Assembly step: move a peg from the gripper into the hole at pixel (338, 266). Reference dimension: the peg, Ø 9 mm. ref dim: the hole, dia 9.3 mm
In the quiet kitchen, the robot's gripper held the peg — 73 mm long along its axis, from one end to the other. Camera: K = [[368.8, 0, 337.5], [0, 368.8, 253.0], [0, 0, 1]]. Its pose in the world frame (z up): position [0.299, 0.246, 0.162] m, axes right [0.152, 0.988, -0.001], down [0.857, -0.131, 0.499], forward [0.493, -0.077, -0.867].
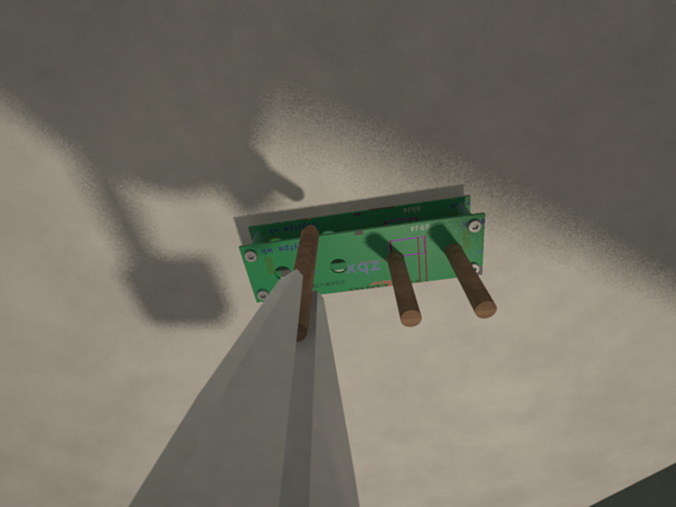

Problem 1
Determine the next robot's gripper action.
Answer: Move the peg 15 mm to the right and 22 mm away from the viewer. Then slide it straight in.
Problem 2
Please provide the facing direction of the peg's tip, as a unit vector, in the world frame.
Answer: [-0.02, 0.02, -1.00]
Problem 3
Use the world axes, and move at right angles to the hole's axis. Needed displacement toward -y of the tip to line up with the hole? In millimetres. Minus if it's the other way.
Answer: -10
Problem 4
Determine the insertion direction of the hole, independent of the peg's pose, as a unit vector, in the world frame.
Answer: [0.00, 0.00, -1.00]
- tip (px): [311, 230]
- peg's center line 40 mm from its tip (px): [303, 275]
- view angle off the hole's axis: 31.9°
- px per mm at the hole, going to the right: 1.9
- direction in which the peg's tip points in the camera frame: [0.02, -0.52, 0.85]
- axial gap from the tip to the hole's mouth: 4 mm
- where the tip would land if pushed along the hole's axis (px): [311, 226]
